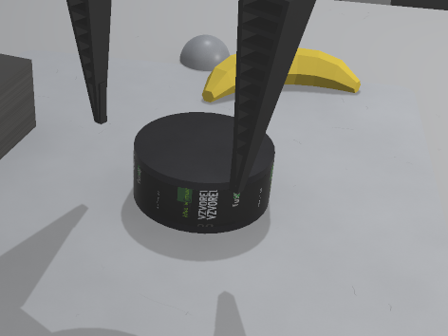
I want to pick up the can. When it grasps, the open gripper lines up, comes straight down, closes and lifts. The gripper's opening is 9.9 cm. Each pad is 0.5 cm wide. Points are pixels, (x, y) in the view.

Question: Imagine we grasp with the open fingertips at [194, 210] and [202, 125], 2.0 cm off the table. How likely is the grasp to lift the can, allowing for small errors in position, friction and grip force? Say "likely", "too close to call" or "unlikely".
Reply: likely
